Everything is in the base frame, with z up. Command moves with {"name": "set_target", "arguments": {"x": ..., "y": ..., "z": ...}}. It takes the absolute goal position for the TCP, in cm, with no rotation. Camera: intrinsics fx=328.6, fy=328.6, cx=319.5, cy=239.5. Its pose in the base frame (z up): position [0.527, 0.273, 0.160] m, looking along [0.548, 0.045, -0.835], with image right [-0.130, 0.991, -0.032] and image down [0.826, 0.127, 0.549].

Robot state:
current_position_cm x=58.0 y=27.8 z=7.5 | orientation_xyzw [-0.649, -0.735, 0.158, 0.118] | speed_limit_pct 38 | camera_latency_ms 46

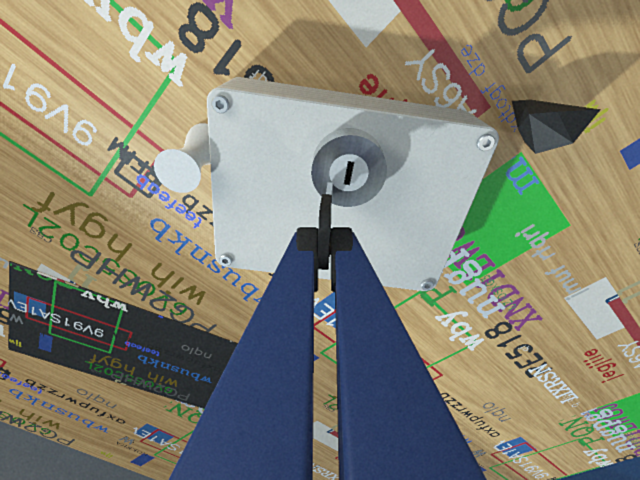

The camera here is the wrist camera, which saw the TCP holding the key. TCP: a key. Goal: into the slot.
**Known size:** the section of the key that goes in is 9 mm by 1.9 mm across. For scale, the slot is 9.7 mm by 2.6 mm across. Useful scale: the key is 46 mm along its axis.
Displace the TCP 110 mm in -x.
{"name": "set_target", "arguments": {"x": 47.0, "y": 27.8, "z": 7.5}}

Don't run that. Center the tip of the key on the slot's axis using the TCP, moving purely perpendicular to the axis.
{"name": "set_target", "arguments": {"x": 57.2, "y": 28.4, "z": 7.5}}
